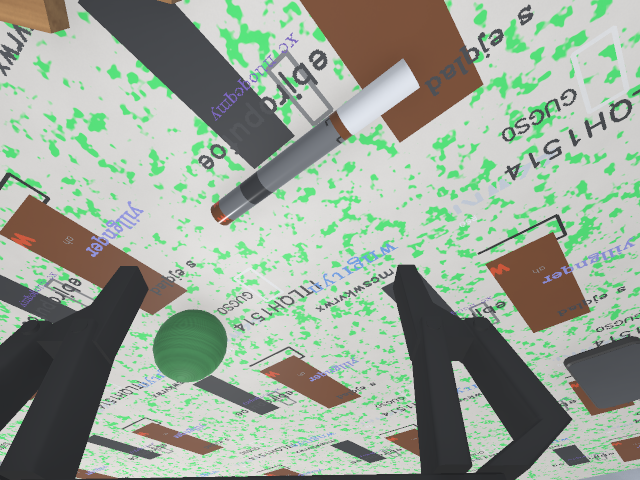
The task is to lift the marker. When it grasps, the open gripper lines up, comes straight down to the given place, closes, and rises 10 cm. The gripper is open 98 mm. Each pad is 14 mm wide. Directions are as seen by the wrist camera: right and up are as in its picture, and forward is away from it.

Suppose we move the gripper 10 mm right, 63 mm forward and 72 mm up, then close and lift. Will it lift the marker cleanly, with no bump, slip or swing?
Yes.

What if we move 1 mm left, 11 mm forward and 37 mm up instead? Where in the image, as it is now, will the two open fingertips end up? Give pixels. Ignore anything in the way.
[154, 187] and [386, 186]

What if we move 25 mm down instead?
[143, 341] and [395, 339]

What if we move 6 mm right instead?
[158, 278] and [410, 276]

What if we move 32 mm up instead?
[143, 195] and [395, 195]

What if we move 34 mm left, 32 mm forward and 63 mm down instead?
[108, 399] and [311, 397]

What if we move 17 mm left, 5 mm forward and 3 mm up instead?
[107, 269] and [350, 268]
